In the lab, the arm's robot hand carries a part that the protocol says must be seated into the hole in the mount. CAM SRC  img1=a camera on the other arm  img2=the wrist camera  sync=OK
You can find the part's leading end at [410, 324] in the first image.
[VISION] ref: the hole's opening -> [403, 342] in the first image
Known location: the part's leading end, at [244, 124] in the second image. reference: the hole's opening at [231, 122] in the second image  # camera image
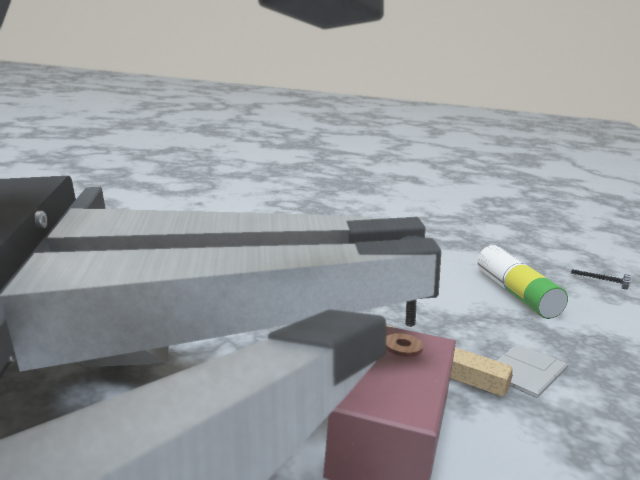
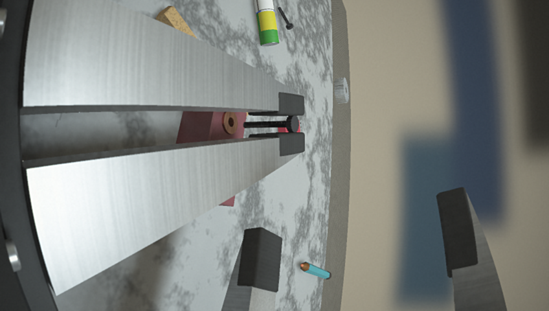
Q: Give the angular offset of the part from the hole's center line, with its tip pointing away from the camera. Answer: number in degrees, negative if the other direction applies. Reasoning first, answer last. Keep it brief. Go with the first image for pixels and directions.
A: Tip at [410, 324]
10 mm back along its center line: [411, 293]
If it were straight, that would be at [414, 291]
The difference has a component of 1.3 px toward the camera
At about 1.43 px/mm, that's 1.3 / 1.43 = 0.9 mm
Its rear end leans asin(0.9 / 10) = 5° that way, so its tip points away from the camera
Final answer: 5
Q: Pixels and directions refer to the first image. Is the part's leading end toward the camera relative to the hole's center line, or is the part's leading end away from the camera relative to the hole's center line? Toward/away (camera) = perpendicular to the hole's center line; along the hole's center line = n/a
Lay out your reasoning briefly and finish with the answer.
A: The first image: tip at [410, 324], hole at [403, 342]
The second image: tip at [244, 124], hole at [231, 122]
Let g be the gap along the axis, d the offset away from the first image's camera, and s the offset to the right in the first image
s ≈ 1.2 mm
In the first image it looks 5.3 mm out along the axis: 0.88 g + 0.47 d = 5.3
In the second image it looks 2.0 mm across the axis (down is positive): -0.94 d + 0.35 s = 2.0
Solving: g = 6.9 mm, d = -1.7 mm
Final answer: Toward
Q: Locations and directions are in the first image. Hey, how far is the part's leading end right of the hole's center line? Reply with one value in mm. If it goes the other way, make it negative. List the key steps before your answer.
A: Tip at [410, 324], hole at [403, 342]
Gap along the axis ≈ 6.9 mm
Pushed straight in, it lands at [407, 346]
Its miss has a component of 4.2 px right
Scale that way ≈ 3.54 px/mm
Offset = 4.2 / 3.54 = 1.2 mm
Final answer: 1.2
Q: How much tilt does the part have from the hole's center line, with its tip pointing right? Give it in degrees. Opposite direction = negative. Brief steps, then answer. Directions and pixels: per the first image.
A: Tip at [410, 324]
10 mm back along its center line: [411, 293]
If it were straight, that would be at [414, 291]
The difference has a component of 2.8 px left
At about 3.68 px/mm, that's 2.8 / 3.68 = 0.8 mm
Its rear end leans asin(0.8 / 10) = 5° that way, so its tip points right
Final answer: 5
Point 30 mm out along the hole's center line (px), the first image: [416, 244]
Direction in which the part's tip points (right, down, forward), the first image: [0.02, 0.92, 0.40]
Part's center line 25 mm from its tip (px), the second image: [293, 123]
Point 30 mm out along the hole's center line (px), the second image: [291, 115]
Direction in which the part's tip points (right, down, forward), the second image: [-0.85, -0.04, 0.52]
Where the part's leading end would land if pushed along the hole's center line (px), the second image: [232, 126]
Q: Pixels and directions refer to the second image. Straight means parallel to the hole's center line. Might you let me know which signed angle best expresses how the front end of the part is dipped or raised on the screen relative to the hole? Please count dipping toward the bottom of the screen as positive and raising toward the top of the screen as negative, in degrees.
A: -3°
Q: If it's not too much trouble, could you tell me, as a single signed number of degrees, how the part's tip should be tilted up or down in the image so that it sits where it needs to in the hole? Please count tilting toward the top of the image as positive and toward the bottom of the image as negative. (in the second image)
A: -3°
